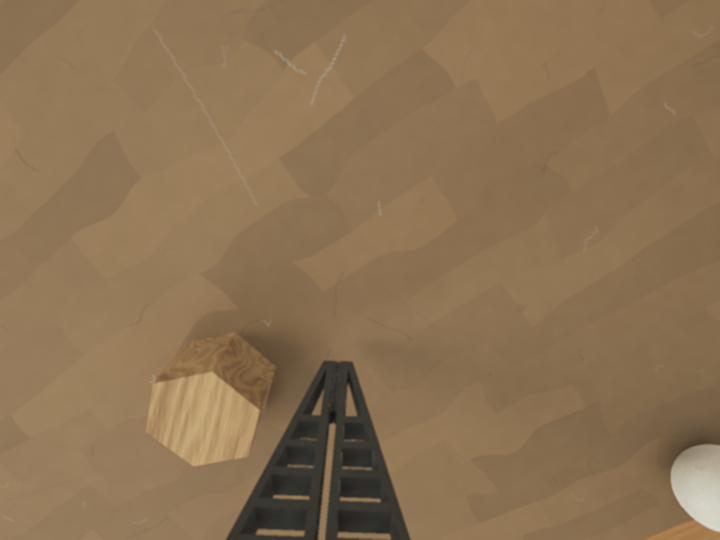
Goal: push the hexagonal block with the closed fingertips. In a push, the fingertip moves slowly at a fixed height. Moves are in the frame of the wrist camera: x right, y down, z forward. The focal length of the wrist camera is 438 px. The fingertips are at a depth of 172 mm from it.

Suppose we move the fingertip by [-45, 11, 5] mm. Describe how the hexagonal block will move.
It slides along with almost no turn.

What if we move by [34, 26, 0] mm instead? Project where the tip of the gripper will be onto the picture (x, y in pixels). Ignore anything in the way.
[424, 433]

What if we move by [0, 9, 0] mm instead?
[338, 391]
